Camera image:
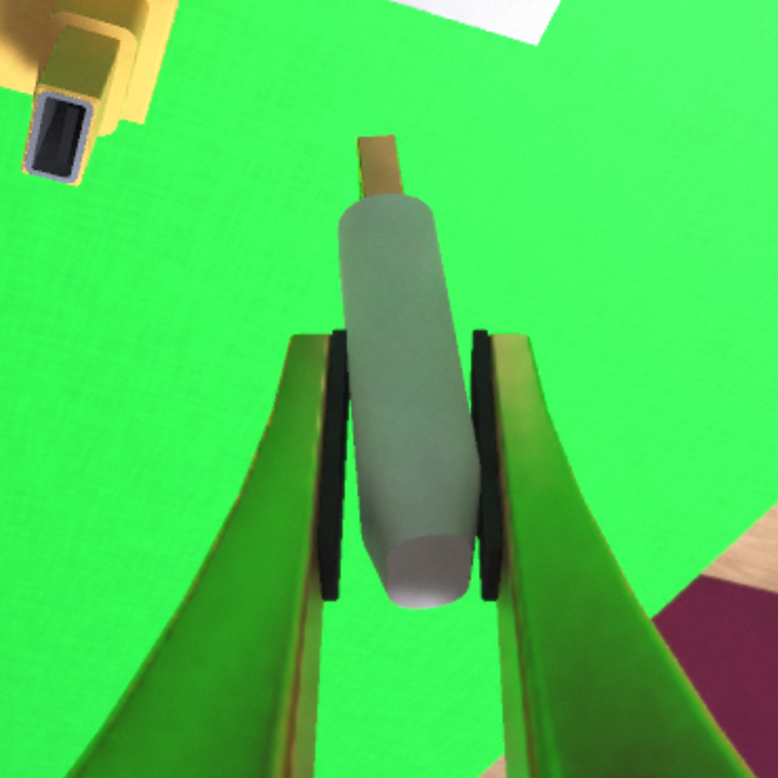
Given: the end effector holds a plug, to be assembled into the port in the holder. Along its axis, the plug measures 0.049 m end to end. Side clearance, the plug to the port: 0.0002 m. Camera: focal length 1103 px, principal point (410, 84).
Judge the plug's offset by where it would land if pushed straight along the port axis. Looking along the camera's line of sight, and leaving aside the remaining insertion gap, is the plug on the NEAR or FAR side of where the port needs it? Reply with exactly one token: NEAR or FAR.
NEAR

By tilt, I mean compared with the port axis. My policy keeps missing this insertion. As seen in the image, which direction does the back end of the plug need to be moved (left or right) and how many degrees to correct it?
Left, 6 degrees

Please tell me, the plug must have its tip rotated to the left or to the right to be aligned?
To the right.

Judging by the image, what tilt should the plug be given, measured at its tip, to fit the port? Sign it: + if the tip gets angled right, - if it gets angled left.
6°

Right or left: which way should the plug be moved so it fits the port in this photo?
left

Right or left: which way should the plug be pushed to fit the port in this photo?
It should be pushed to the left.

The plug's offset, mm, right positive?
37.8 mm

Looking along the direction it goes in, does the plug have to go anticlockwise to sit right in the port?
No
